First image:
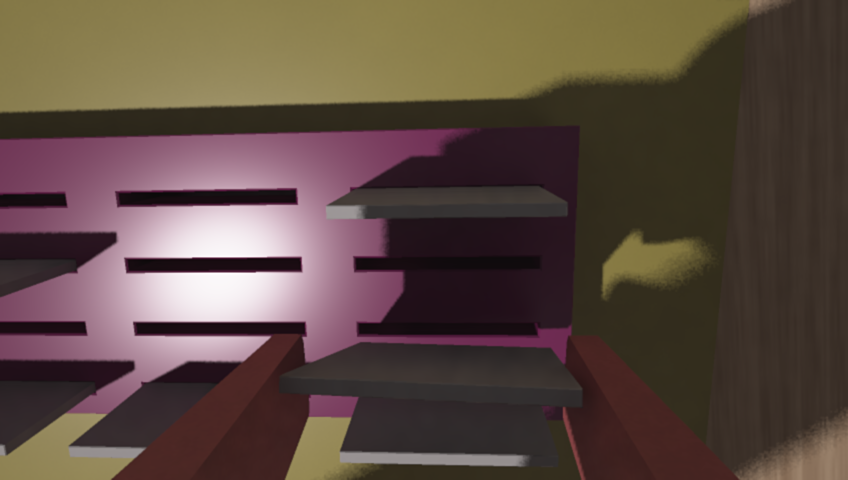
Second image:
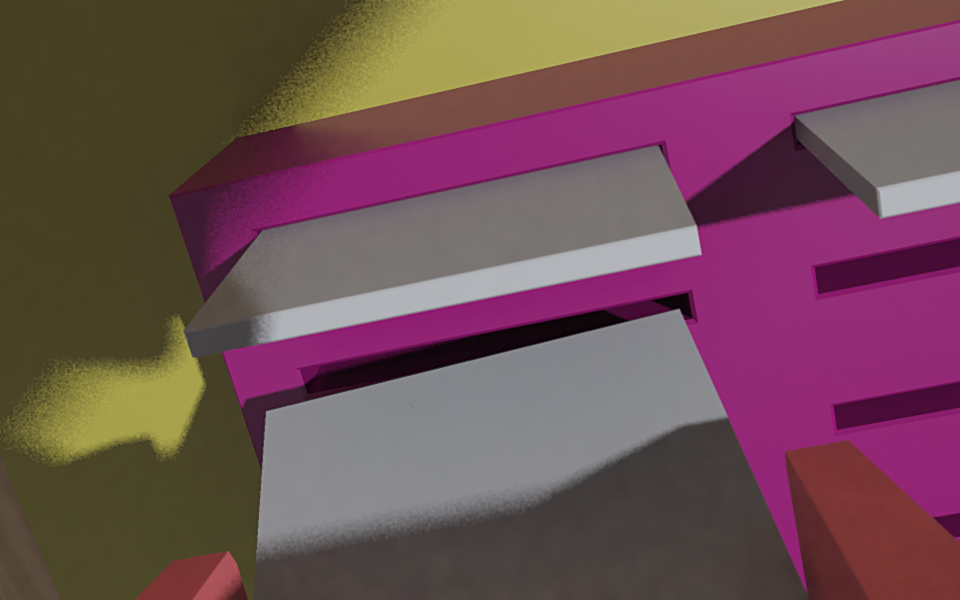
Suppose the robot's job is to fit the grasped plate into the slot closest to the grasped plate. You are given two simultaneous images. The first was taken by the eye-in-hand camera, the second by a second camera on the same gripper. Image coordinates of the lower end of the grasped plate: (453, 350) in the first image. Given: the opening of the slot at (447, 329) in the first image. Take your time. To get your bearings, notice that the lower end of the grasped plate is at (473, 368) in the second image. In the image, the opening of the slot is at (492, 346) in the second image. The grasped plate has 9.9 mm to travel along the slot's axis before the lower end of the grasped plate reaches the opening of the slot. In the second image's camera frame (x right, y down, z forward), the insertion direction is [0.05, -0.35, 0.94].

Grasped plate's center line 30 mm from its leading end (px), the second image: (509, 570)
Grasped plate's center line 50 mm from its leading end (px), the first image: (424, 389)
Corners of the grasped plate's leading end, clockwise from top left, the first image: (361, 341), (550, 347), (550, 359), (360, 352)

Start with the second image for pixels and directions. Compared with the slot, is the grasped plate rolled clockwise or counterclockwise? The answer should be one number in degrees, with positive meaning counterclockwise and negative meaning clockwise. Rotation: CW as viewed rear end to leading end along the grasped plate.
0

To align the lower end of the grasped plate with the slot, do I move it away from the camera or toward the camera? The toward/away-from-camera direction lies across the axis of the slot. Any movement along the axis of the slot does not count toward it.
Away

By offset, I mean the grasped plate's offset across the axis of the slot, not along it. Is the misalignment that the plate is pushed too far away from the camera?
No
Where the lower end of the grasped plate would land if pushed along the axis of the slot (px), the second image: (477, 336)
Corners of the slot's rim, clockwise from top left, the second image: (298, 371), (688, 293), (693, 320), (306, 396)

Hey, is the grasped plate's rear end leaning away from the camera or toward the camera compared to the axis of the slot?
Away

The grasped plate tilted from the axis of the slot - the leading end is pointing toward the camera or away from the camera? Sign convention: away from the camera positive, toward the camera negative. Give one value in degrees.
-14
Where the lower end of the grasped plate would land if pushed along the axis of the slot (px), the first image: (452, 335)

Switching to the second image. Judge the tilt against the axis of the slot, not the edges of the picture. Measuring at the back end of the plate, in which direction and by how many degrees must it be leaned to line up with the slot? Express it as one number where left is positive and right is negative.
+10°

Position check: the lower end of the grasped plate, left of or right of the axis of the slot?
Left

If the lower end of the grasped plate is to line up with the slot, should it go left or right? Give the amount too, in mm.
Right, 1.9 mm
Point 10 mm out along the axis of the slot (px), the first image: (447, 344)

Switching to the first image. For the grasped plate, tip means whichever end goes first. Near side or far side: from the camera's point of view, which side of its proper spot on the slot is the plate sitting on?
Far side

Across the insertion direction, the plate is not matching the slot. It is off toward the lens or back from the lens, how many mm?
Back from the lens, 1.7 mm.

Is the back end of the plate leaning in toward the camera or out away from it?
toward

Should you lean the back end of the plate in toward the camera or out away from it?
away
